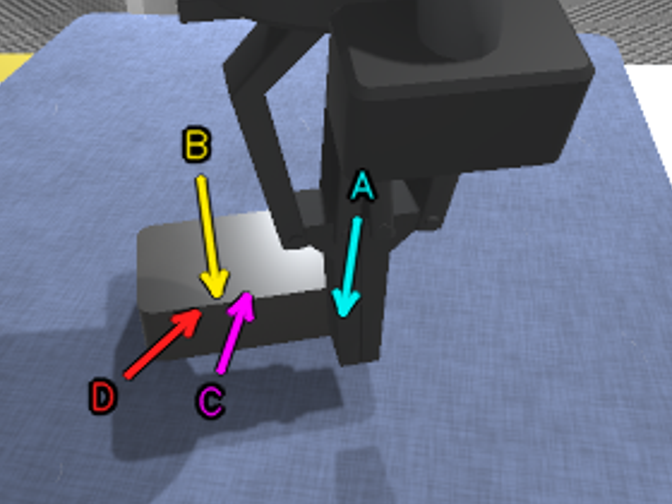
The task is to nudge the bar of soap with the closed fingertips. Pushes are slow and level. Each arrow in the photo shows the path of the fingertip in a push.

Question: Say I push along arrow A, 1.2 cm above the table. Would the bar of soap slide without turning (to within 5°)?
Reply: No
